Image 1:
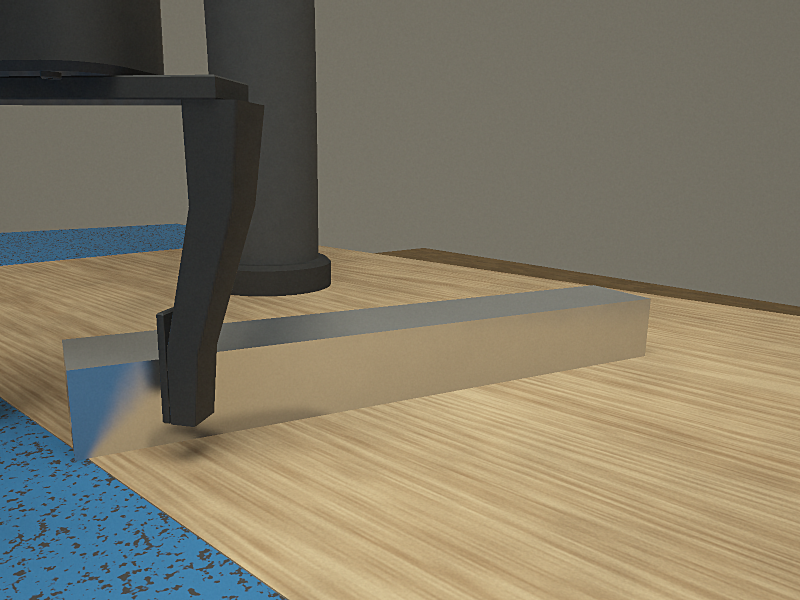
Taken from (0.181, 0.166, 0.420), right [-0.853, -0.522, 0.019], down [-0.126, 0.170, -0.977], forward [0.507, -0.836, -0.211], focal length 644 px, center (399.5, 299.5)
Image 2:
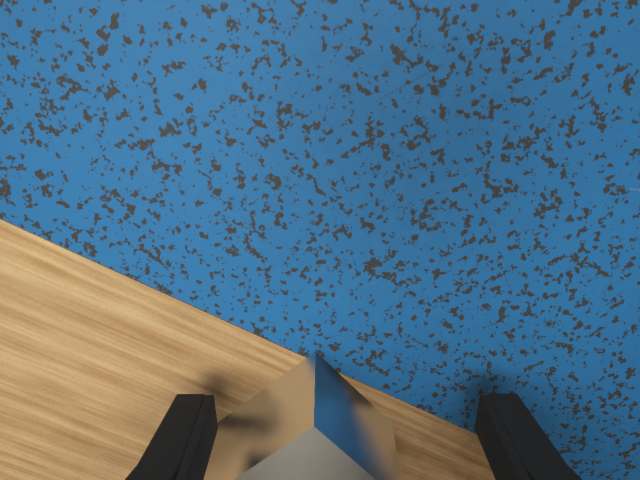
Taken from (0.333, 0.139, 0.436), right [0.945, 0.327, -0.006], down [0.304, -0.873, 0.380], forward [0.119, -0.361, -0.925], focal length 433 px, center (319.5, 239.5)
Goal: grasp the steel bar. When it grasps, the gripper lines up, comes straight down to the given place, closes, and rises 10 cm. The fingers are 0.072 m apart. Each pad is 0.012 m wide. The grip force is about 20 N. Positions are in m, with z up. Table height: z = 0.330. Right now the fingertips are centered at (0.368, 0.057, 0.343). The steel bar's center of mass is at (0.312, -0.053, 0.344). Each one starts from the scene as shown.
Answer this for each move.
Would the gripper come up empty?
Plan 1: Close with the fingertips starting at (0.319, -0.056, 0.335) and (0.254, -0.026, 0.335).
Yes
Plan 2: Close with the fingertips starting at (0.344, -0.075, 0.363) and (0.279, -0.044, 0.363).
Yes
